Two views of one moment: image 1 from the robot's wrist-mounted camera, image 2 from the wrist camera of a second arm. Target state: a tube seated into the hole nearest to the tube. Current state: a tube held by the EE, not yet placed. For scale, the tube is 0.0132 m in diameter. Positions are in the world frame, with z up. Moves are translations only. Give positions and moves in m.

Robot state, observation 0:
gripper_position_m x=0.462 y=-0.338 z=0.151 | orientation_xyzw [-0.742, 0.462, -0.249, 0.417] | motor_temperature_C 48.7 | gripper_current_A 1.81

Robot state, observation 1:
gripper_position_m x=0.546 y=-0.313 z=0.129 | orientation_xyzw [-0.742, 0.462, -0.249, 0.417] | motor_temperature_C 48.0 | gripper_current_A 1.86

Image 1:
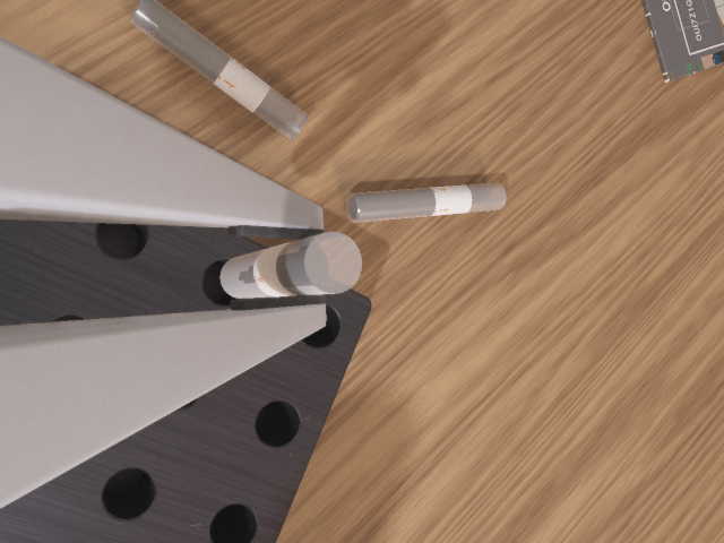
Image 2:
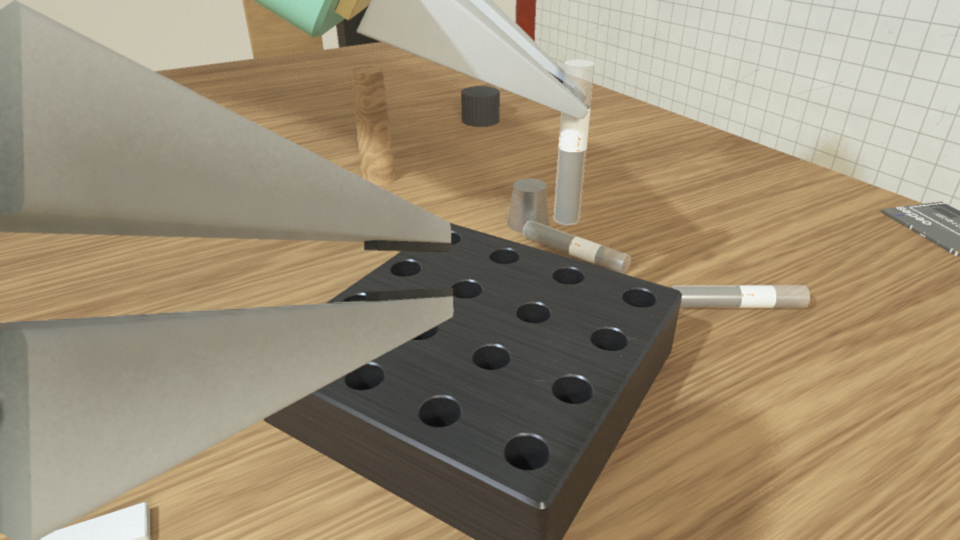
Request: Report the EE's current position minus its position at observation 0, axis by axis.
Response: x=0.084 y=0.025 z=-0.022
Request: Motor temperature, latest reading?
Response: 48.0 C
